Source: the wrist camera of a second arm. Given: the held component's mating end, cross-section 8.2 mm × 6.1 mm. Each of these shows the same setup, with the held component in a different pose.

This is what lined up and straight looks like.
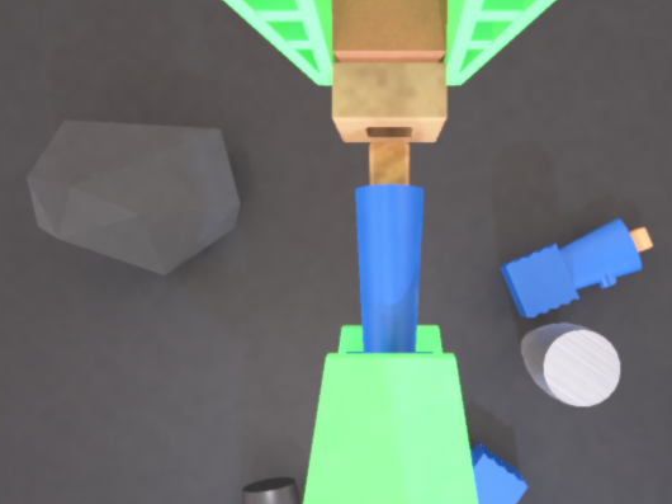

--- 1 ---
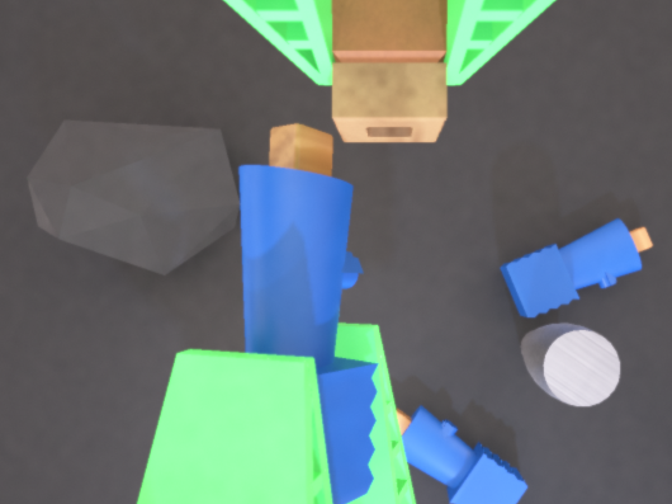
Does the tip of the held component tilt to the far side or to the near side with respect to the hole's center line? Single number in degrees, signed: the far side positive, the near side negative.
3

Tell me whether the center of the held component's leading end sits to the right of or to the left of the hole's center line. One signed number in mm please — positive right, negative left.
-13.5

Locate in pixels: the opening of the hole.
[389, 132]

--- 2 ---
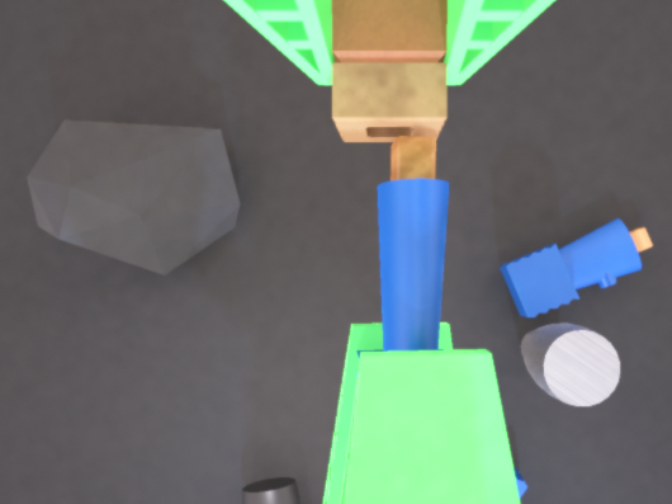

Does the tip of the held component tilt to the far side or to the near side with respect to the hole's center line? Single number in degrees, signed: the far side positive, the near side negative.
0

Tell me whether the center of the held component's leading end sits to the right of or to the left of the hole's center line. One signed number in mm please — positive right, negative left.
3.7

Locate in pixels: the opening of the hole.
[389, 132]

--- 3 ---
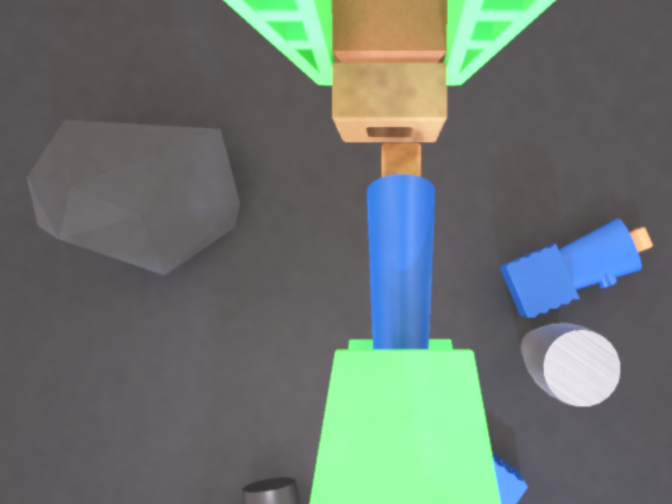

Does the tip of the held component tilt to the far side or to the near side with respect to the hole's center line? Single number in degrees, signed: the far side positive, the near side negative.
10

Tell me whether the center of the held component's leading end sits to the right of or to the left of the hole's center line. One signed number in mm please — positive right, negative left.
1.8

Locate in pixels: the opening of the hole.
[389, 132]

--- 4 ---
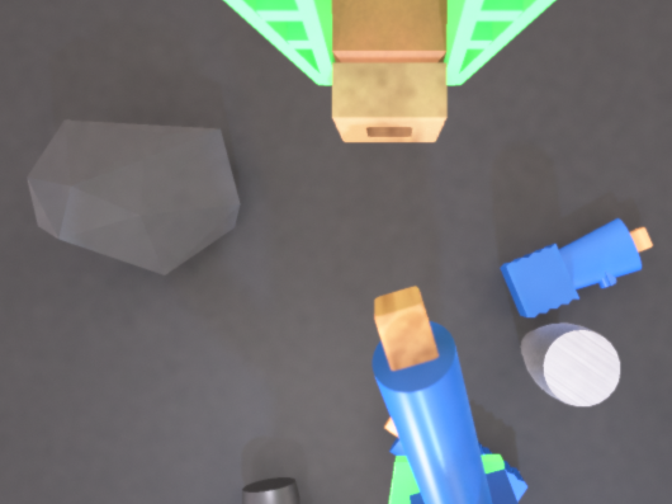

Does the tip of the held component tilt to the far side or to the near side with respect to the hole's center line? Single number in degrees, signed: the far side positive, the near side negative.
-12

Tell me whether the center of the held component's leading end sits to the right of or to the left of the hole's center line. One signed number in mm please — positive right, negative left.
1.0

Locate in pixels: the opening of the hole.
[389, 132]

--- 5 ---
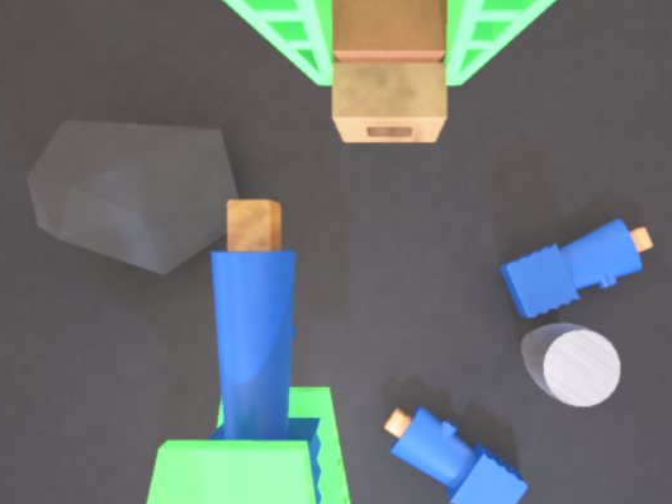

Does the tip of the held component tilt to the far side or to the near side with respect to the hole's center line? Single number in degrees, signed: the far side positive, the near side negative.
0

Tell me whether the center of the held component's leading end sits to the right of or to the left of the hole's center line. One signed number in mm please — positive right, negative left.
-20.3

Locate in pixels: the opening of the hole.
[389, 132]

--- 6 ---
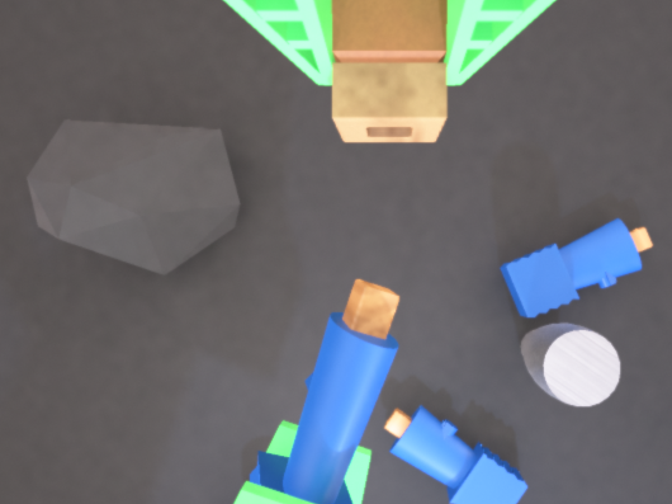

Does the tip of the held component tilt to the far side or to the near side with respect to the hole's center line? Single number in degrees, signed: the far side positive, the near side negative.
0

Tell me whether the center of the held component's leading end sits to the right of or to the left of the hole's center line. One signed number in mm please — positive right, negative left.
-1.9

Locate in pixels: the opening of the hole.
[389, 132]

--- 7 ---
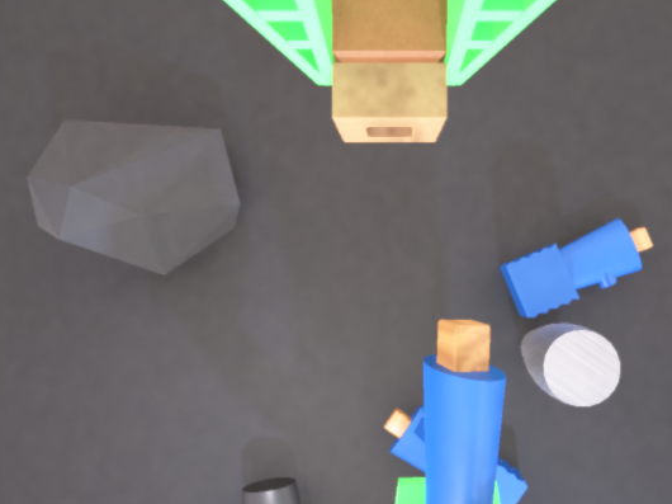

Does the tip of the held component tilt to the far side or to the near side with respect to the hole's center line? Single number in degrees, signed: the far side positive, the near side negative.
3

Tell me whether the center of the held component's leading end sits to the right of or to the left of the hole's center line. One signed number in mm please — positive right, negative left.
11.9

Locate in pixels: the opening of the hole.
[389, 132]
